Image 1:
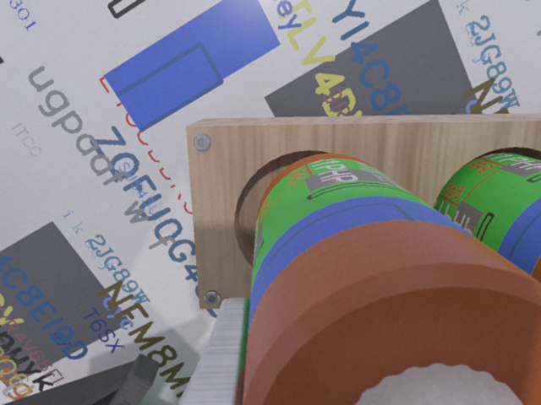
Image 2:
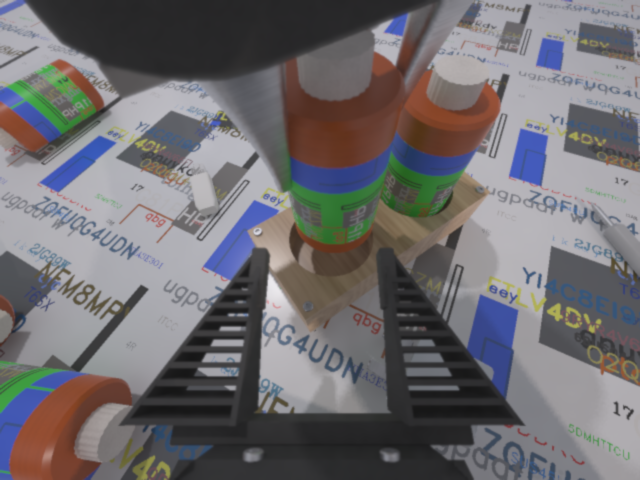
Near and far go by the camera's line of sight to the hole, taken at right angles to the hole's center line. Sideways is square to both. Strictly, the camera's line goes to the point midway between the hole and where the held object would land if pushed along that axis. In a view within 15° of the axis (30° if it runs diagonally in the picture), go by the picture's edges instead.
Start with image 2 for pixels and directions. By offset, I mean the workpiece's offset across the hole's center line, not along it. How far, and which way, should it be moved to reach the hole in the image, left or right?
2.0 mm left

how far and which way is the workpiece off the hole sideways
2.0 mm right

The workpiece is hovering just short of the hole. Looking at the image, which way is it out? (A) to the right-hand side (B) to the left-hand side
A

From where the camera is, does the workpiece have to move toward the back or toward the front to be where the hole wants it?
front

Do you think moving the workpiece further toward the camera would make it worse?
No
